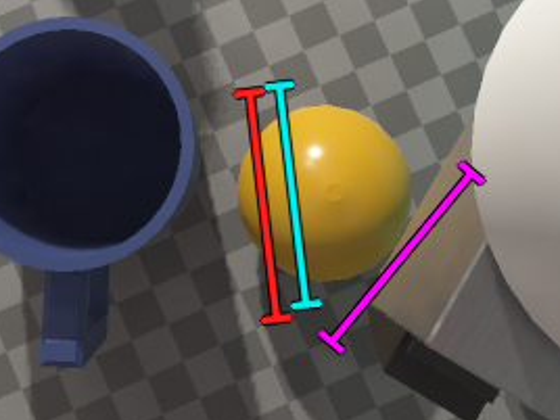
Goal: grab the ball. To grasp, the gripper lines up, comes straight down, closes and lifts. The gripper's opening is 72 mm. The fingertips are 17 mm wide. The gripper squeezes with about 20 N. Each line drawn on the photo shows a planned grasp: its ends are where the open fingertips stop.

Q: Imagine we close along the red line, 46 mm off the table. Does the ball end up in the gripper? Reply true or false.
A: false
